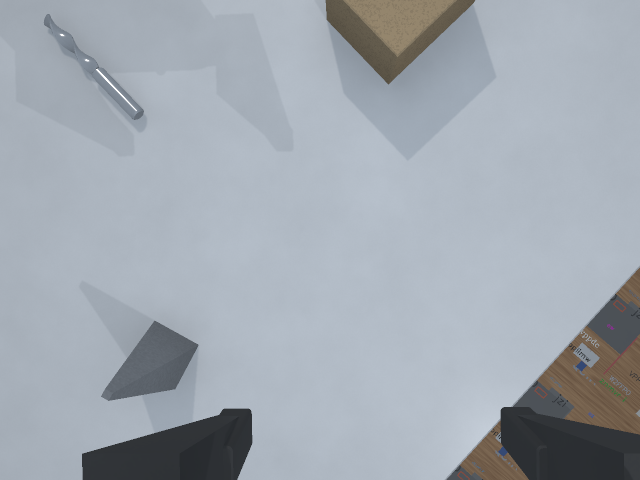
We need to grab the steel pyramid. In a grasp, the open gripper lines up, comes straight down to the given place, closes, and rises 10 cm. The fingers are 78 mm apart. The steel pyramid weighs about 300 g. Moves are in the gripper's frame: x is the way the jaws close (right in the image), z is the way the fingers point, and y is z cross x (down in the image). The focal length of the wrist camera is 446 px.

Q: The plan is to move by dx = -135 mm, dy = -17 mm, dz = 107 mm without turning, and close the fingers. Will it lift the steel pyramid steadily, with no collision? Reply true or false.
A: false

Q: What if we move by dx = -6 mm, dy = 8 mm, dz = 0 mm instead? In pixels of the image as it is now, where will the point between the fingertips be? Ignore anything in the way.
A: (355, 452)

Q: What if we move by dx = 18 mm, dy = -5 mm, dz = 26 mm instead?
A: (417, 383)
